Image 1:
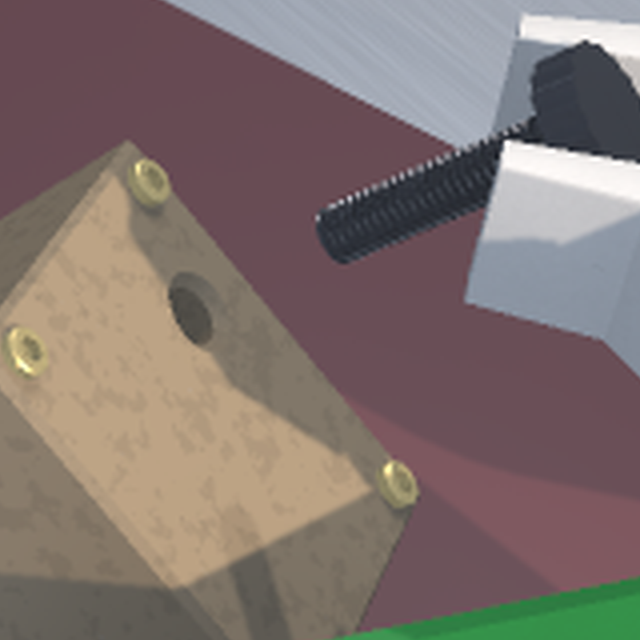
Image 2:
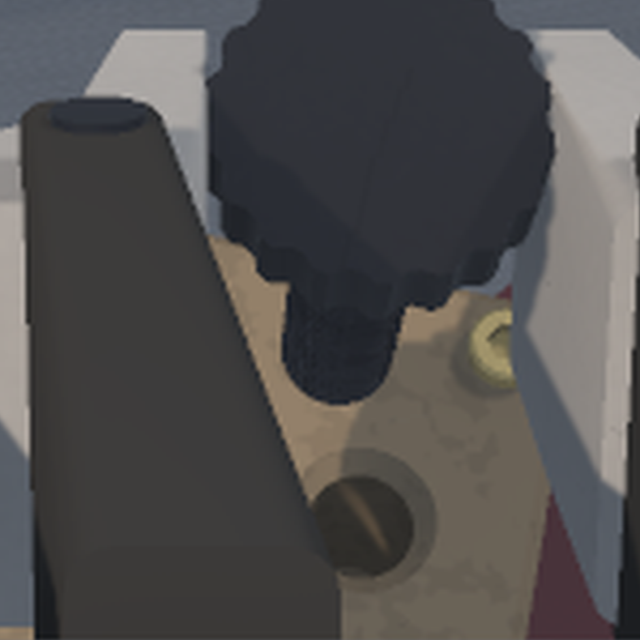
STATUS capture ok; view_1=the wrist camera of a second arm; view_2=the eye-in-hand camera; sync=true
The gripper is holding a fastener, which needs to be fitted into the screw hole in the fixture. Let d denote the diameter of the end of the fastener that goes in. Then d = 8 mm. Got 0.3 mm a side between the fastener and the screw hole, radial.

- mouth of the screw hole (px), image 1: (200, 311)
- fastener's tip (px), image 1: (332, 236)
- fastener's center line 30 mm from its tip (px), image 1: (547, 145)
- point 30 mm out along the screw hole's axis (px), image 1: (375, 217)
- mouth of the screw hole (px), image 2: (361, 518)
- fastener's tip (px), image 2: (336, 353)
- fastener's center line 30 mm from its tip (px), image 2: (368, 181)
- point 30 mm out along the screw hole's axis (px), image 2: (387, 358)
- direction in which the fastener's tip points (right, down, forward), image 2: [-0.01, 0.46, 0.89]
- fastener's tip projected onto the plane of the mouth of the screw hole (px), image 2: (321, 489)
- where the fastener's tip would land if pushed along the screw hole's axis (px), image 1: (184, 317)
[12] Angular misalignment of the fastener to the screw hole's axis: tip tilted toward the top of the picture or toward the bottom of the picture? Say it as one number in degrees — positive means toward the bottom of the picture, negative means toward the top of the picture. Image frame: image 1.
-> -5
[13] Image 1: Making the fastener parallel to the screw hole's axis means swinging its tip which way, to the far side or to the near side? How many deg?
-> far side, 3 deg
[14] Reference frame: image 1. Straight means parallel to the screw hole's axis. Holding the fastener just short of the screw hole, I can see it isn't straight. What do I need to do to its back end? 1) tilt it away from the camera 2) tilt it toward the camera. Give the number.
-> 2
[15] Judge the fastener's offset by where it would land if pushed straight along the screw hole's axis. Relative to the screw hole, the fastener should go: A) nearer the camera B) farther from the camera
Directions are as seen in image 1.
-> B
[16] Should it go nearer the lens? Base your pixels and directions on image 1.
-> No
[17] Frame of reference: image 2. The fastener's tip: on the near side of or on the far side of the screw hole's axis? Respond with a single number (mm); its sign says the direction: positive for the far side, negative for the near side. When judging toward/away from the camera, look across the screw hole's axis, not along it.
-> 1.9
